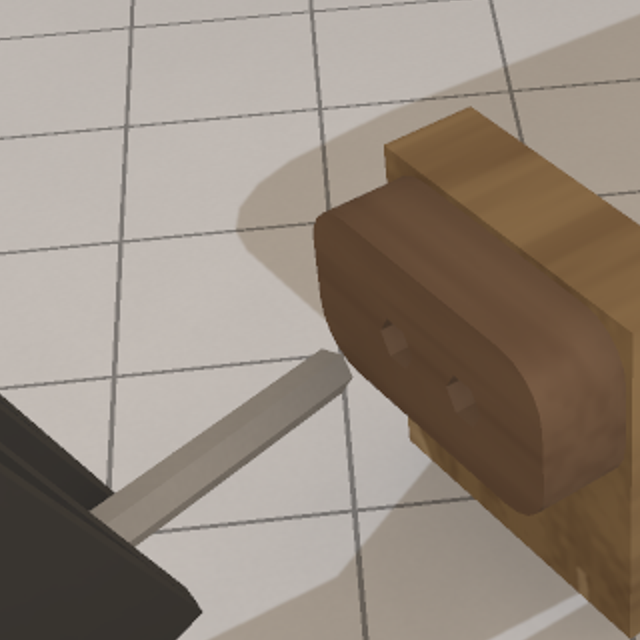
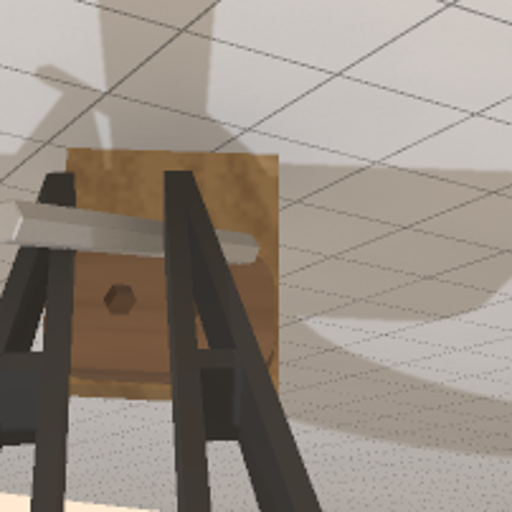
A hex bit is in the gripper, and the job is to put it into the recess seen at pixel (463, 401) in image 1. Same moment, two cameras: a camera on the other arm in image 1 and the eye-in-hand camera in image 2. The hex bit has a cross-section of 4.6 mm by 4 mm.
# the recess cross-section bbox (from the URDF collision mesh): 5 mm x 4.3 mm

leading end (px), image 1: (333, 369)
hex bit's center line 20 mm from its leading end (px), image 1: (206, 461)
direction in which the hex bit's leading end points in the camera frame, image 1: [0.47, -0.39, 0.79]
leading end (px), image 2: (246, 249)
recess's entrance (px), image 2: (120, 299)
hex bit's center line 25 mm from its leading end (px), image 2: (169, 240)
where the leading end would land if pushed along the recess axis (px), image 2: (246, 253)
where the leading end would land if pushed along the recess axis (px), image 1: (350, 361)
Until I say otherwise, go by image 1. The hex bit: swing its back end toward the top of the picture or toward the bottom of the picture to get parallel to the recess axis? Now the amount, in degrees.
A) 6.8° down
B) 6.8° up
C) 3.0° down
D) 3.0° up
B
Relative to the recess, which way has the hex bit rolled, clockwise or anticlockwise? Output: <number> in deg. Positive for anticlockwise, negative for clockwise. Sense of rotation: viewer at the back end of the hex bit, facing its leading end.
4.9
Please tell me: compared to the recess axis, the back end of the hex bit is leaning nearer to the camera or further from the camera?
nearer
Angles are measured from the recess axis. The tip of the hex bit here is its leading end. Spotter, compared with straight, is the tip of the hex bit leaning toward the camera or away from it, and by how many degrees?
Away from the camera, 26.1°
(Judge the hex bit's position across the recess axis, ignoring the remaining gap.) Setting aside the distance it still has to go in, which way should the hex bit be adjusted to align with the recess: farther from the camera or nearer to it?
Nearer
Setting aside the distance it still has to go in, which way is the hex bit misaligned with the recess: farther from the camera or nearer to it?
Farther
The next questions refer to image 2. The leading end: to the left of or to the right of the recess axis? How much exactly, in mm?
right, 19.8 mm
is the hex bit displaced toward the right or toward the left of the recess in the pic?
toward the right
